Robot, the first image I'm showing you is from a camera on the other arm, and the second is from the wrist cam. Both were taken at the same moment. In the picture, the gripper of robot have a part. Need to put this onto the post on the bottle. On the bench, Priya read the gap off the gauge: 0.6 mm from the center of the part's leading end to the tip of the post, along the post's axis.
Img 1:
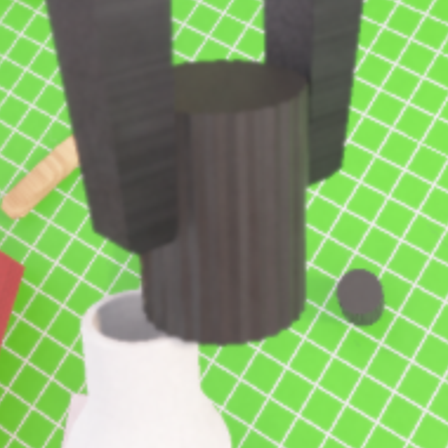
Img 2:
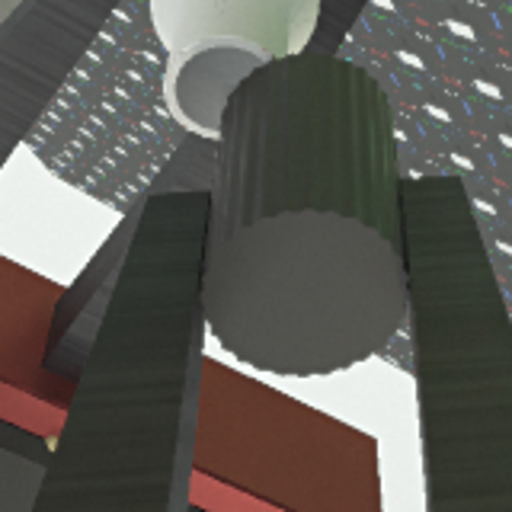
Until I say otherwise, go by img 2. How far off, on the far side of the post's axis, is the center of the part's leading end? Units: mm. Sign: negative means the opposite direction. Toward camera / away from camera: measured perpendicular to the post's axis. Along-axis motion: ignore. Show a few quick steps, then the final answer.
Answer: Img 2: leading end at (307, 127), post at (225, 89)
Img 1: leading end at (224, 301), post at (139, 316)
Let g be the gap along the axis, d the offset away from img 2's camera, and s the offset to the right in img 2
s ≈ 8.8 mm
In img 2 it looks 3.1 mm out along the axis: 0.54 g + 0.84 d - 0.05 s = 3.1
In img 1 it looks 0.9 mm out along the axis: 0.86 g - 0.46 d + 0.24 s = 0.9
Solving: g = 0.6 mm, d = 3.8 mm
So: 3.8
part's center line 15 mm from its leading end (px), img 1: (220, 178)
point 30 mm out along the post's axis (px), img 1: (120, 54)
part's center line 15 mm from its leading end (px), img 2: (306, 219)
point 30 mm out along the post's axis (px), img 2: (201, 290)
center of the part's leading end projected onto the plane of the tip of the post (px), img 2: (307, 124)
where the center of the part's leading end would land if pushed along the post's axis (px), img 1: (224, 305)
